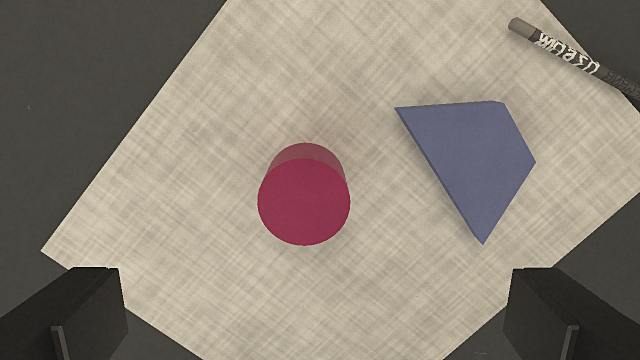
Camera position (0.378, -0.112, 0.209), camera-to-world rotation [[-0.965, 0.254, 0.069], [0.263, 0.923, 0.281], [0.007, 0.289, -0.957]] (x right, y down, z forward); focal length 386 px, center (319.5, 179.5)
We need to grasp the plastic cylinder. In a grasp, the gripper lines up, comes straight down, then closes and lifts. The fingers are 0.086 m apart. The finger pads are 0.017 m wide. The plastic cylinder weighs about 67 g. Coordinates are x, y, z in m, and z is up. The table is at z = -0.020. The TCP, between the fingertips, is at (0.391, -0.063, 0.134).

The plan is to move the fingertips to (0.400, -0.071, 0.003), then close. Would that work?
No
